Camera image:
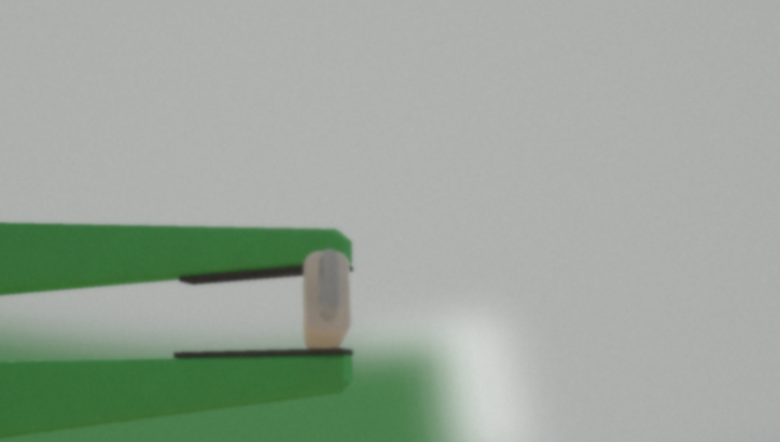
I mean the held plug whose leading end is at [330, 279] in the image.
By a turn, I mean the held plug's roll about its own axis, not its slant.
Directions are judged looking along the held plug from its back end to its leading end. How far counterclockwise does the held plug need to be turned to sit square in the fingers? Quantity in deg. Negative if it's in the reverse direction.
2

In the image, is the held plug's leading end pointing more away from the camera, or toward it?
toward
